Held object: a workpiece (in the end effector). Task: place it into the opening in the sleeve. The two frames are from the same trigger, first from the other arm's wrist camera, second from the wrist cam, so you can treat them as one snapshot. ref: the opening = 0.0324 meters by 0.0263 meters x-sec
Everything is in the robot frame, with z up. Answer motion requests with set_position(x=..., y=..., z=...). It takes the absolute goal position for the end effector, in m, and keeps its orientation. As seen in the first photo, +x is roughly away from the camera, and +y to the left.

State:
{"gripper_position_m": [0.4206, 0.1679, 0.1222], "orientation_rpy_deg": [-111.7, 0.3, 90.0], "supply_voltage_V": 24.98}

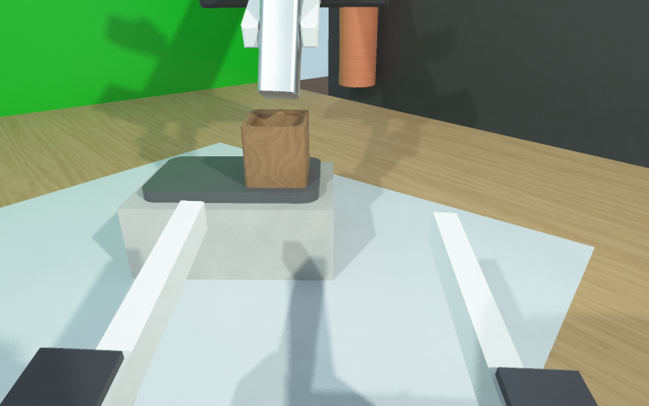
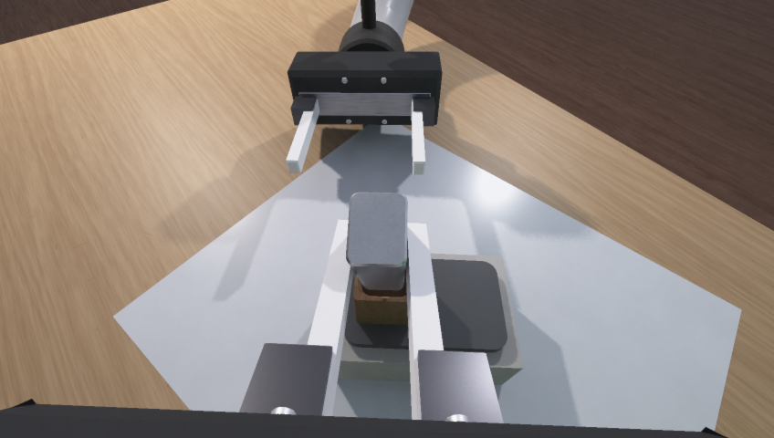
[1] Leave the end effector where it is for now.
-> set_position(x=0.4206, y=0.1679, z=0.1222)
